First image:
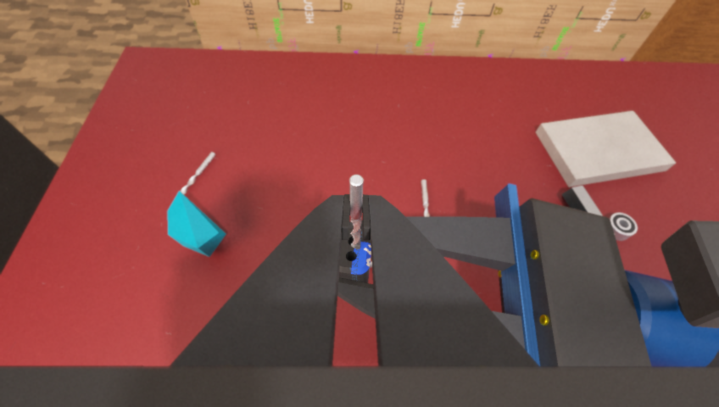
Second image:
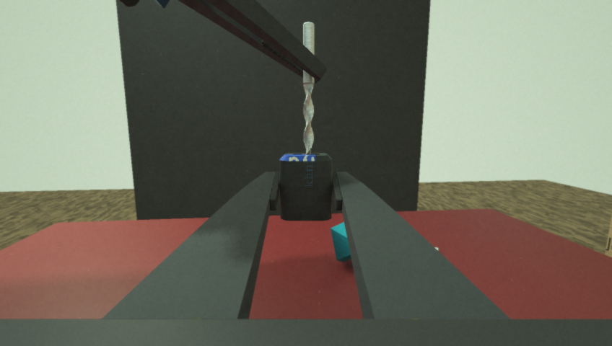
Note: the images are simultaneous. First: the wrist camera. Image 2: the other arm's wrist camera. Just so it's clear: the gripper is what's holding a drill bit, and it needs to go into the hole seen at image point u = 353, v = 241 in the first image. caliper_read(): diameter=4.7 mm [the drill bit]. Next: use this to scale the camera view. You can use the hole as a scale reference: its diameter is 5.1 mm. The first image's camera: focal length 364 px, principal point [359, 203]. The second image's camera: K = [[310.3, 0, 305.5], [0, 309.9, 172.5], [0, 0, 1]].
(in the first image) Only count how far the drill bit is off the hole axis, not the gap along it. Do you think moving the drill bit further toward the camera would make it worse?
Yes

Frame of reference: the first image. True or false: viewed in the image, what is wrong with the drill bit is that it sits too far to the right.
True

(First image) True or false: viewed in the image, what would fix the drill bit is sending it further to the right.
False

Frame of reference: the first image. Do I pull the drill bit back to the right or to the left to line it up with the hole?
left
